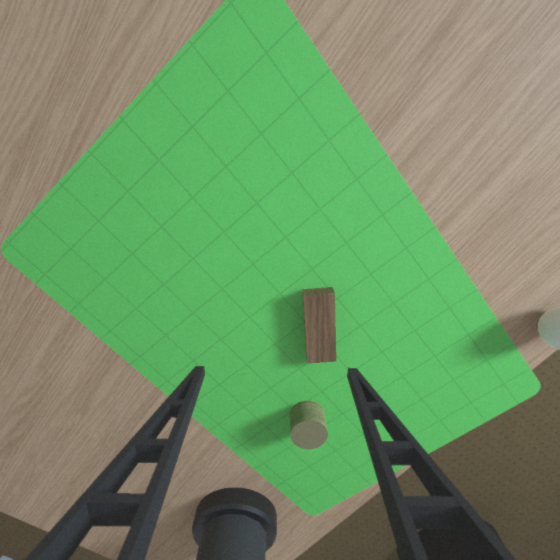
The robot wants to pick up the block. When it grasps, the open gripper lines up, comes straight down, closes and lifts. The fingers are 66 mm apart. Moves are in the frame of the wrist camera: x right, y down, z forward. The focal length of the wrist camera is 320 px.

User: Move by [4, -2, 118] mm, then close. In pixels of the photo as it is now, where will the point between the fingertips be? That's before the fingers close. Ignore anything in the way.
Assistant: [283, 327]

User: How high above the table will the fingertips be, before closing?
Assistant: 7 mm

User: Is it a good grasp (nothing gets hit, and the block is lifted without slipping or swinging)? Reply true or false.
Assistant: false
